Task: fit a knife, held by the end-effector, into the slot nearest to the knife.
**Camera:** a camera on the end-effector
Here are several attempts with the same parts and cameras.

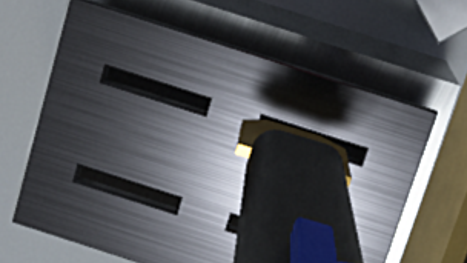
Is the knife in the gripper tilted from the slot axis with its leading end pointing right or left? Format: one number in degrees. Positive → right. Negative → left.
-5
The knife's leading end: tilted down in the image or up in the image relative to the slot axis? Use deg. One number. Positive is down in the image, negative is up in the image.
-2
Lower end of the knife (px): (292, 129)
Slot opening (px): (311, 140)
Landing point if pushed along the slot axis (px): (294, 124)
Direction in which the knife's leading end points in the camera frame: [-0.01, -0.22, 0.97]
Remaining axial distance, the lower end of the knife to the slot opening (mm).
Unclear when looking along the axis: roughly 0 to 10 mm. A side view would help.

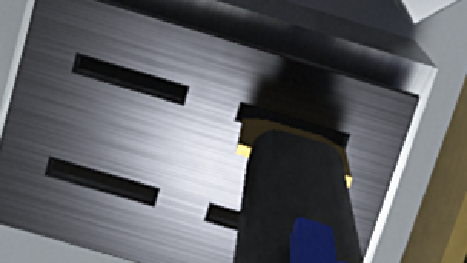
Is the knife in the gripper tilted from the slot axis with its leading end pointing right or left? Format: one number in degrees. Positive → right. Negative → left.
0
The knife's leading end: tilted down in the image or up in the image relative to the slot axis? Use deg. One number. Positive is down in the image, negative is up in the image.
0
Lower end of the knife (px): (292, 129)
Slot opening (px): (292, 127)
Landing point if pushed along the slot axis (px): (292, 127)
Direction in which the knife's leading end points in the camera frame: [-0.01, -0.22, 0.97]
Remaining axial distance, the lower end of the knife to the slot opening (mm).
Unclear when looking along the axis: roughly 0 to 6 mm. A side view would help.

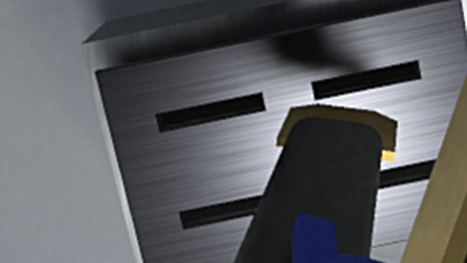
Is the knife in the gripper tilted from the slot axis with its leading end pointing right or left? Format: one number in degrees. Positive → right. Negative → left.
9
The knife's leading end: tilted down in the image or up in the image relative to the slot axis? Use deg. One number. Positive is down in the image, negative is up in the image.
-3
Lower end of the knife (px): (346, 108)
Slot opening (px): (366, 80)
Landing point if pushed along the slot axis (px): (340, 93)
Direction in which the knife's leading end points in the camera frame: [0.12, -0.27, 0.95]
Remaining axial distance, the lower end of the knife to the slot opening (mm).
Unclear when looking along the axis: roughly 0 to 21 mm. A side view would help.

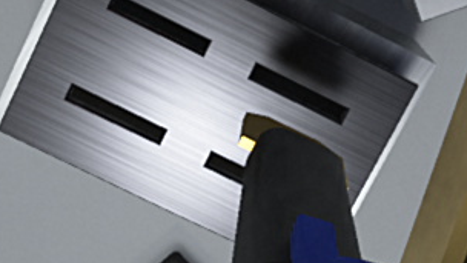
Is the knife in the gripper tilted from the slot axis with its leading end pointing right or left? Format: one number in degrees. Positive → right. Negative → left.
0
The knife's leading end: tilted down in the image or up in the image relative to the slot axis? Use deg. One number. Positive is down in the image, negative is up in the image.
0
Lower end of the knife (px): (292, 130)
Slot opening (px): (298, 94)
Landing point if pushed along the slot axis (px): (291, 107)
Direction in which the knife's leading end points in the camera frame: [-0.01, -0.22, 0.97]
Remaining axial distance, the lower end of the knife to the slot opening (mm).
Unclear when looking along the axis: roughly 1 to 28 mm. A side view would help.
